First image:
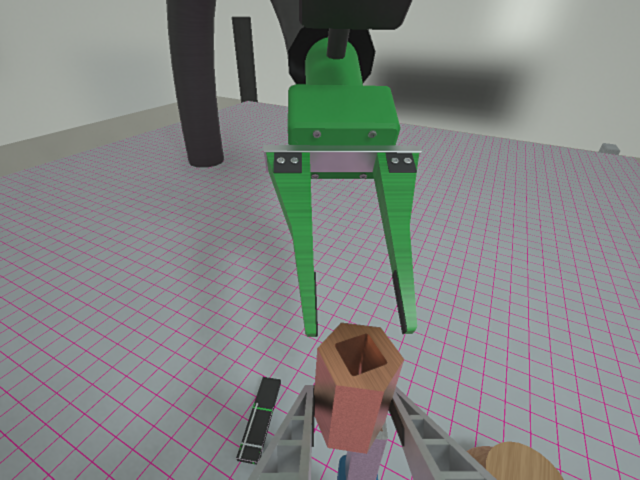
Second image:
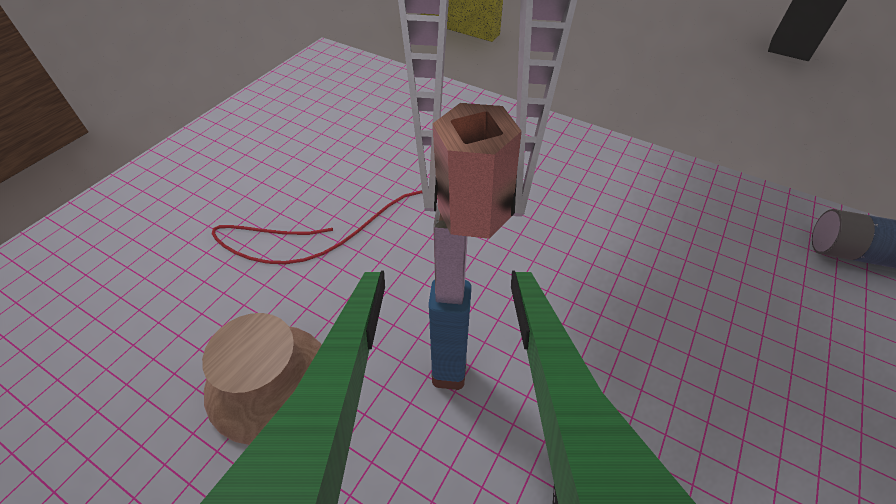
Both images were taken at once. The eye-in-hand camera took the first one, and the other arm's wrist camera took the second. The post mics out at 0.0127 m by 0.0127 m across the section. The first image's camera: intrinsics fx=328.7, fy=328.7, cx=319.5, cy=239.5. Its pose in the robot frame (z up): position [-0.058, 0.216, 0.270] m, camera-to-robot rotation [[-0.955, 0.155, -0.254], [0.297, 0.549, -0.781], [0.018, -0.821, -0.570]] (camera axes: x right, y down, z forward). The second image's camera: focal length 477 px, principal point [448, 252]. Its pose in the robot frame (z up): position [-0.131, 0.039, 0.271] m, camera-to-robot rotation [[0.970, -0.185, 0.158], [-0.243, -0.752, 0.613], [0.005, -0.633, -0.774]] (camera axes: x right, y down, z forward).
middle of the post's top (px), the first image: [370, 419]
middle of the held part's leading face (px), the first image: [348, 417]
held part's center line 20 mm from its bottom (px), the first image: [354, 387]
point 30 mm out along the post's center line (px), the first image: [379, 373]
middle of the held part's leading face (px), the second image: [474, 212]
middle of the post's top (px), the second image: [451, 212]
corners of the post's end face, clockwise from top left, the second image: [439, 202], [466, 204], [464, 224], [436, 221]
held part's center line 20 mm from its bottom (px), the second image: [475, 172]
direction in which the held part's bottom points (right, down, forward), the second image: [0.03, 0.62, 0.78]
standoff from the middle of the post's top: 0.8 mm
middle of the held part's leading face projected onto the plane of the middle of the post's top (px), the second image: [474, 214]
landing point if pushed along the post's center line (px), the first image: [348, 418]
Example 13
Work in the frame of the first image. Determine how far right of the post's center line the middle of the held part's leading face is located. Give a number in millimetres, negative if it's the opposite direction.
-8.4
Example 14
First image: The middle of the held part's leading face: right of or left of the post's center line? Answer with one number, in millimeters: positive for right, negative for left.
-8.4
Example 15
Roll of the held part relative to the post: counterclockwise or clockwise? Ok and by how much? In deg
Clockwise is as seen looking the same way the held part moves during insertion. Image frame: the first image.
counterclockwise, 26°
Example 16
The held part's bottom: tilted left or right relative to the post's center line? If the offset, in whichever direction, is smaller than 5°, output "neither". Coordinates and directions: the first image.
neither
